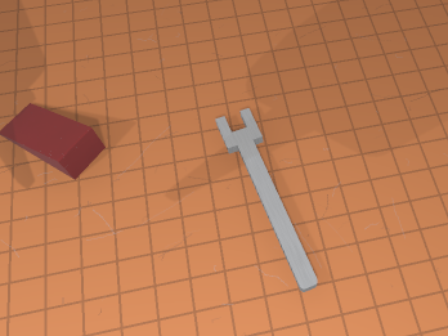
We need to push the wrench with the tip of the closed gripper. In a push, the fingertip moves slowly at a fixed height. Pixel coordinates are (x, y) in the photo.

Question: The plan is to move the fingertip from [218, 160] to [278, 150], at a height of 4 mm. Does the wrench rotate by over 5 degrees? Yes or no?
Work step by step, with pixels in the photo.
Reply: In the photo, it goes mostly right.
The center of mass is at [264, 187].
The push's line passes above the center of mass.
Pushing right, above the center of mass, turns it clockwise.
Answer: Yes
